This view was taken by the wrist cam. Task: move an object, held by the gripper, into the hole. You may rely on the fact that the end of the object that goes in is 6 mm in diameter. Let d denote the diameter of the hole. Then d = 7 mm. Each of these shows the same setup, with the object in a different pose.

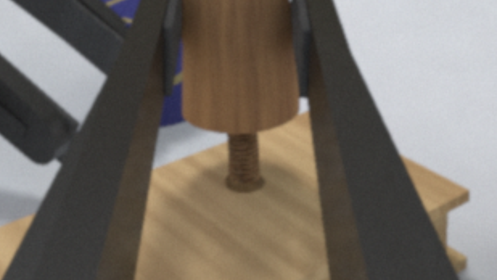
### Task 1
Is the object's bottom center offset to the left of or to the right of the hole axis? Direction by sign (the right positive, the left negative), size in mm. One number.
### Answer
0
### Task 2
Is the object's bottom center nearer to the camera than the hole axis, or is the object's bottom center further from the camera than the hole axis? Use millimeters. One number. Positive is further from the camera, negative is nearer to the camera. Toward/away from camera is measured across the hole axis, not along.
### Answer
1
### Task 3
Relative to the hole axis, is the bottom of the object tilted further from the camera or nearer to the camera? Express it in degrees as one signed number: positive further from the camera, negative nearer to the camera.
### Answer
-2
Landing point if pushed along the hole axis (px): [244, 178]

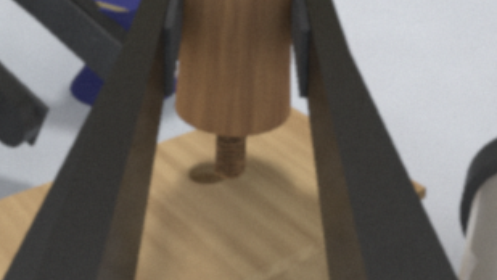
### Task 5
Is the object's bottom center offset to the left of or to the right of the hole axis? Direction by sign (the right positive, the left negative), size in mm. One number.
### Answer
4
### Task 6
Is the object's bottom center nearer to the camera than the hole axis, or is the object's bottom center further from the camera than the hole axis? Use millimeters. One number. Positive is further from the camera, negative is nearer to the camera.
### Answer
1
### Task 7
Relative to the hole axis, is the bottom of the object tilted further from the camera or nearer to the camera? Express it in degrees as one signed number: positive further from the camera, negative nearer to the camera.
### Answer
0
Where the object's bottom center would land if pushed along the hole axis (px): [229, 171]

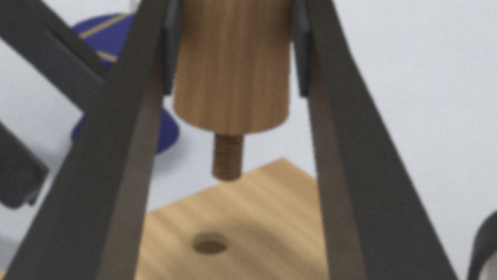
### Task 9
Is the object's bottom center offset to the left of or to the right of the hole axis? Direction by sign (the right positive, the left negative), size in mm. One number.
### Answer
3
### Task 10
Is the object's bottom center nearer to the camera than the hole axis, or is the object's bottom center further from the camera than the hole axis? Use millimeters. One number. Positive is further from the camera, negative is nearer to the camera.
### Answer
4
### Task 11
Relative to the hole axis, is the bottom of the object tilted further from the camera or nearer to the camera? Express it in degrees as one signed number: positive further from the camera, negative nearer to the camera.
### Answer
-3
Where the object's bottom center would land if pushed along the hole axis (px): [225, 230]

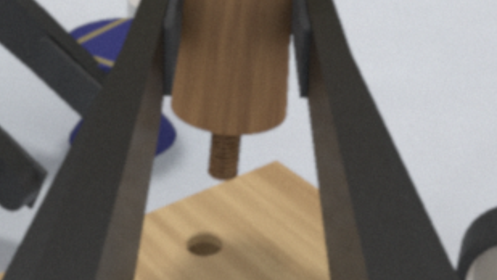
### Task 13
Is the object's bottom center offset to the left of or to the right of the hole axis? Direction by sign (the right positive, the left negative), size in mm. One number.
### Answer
3
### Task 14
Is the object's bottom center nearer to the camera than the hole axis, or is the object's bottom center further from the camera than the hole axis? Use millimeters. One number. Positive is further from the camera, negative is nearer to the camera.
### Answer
0
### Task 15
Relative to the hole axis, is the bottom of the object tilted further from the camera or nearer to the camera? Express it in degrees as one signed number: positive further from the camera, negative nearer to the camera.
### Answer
-2
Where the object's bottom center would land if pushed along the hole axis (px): [221, 242]

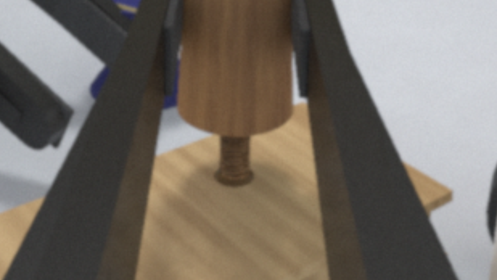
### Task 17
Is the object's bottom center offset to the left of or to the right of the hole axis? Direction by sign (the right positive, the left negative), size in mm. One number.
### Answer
0
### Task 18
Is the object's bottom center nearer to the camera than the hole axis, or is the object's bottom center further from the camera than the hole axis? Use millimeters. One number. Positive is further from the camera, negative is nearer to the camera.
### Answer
0
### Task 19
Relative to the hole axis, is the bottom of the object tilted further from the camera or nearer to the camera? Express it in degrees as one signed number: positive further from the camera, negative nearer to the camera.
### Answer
0
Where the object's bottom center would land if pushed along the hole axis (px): [234, 175]

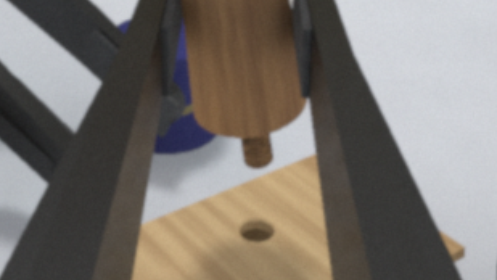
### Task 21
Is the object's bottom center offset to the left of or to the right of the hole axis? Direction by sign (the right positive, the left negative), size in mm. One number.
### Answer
0
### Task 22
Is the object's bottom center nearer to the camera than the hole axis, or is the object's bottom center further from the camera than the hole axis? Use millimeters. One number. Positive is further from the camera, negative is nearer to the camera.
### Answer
-1
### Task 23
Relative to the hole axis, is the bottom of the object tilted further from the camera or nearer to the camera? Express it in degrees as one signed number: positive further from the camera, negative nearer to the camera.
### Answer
7
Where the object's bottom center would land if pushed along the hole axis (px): [256, 234]

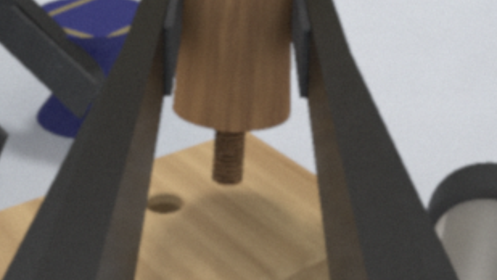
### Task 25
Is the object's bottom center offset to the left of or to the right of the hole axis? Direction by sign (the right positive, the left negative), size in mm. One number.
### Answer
12
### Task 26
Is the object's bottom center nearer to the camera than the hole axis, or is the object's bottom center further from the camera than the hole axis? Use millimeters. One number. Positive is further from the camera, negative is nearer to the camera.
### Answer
-1
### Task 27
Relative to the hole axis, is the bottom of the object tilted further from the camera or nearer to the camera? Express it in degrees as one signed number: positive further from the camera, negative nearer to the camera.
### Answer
-6
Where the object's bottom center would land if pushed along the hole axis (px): [226, 206]
